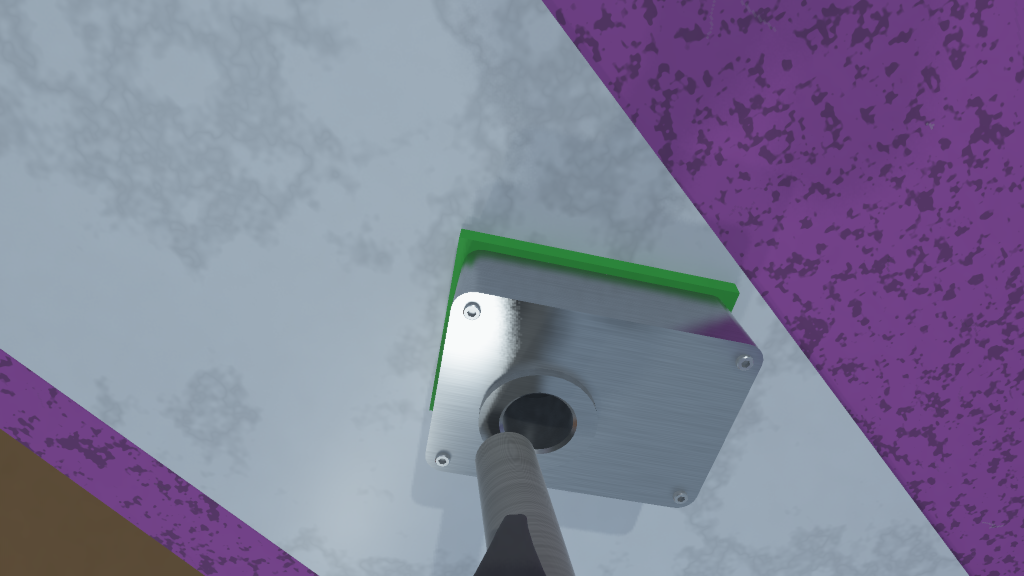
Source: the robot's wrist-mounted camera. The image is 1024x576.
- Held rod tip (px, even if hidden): (504, 456)
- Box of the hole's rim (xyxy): [502, 395, 573, 451]
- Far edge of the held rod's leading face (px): (505, 477)
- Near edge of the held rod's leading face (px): (503, 433)
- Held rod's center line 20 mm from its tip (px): (515, 503)
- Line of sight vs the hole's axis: 41°
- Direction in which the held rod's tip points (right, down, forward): [-0.16, -0.27, 0.95]
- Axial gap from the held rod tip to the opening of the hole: 4.9 mm
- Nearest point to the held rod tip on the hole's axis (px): (538, 436)
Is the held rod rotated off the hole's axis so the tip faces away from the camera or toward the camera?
Away
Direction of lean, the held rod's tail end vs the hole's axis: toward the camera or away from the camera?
Toward
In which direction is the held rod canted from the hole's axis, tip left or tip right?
Left
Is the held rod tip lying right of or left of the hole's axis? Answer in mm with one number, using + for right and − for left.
-9.5
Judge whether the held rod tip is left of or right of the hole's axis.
Left
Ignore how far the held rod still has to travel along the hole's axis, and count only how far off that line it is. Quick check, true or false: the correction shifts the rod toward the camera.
True
